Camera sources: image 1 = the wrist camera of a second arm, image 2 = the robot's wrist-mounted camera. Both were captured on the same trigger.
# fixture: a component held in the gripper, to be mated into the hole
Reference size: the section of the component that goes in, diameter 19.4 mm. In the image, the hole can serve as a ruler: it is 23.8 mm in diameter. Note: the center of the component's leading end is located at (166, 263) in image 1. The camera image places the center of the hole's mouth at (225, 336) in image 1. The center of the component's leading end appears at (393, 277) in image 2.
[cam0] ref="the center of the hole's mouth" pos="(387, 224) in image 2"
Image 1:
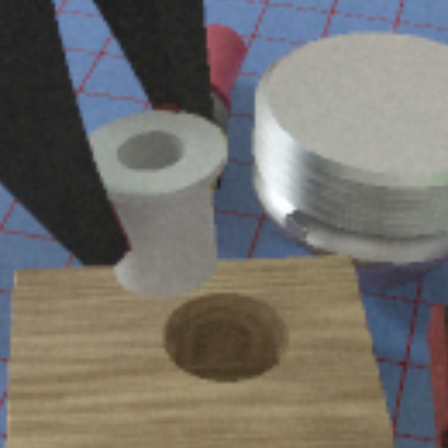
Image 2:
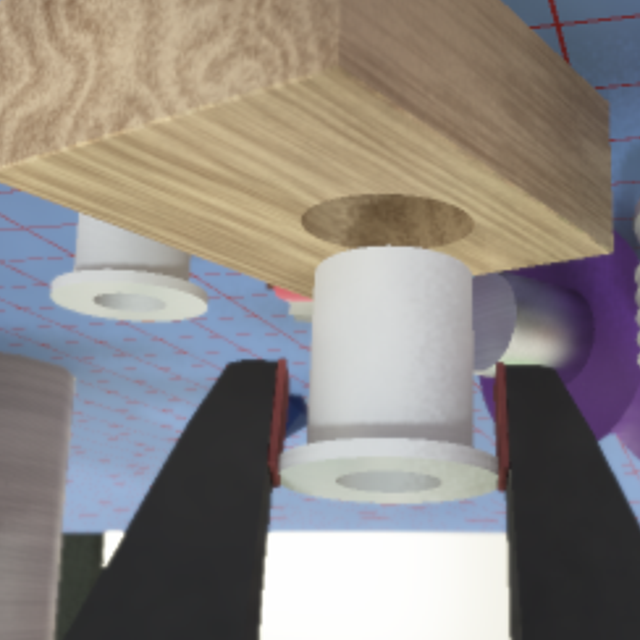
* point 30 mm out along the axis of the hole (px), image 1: (228, 213)
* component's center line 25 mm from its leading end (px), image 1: (151, 153)
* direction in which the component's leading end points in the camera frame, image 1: [0.07, 0.77, 0.63]
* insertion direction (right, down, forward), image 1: [-0.02, 0.74, 0.67]
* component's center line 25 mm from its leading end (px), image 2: (389, 478)
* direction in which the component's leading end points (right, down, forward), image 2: [0.01, -0.94, 0.34]
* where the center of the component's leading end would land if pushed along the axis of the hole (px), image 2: (395, 189)
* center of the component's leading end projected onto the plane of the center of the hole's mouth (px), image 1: (167, 308)
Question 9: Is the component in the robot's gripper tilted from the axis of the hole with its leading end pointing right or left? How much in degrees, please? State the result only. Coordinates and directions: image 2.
0°
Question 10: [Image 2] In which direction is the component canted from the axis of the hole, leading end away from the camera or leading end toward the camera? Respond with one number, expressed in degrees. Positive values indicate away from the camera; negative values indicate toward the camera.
6
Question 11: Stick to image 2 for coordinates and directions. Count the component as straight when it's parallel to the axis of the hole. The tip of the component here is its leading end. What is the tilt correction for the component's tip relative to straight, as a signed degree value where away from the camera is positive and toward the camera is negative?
-6°
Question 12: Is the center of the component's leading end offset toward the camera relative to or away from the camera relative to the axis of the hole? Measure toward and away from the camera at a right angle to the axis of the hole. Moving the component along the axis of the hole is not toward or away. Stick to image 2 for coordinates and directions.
toward
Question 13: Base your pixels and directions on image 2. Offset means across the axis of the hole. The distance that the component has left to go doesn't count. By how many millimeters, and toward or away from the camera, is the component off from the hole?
13 mm toward the camera.
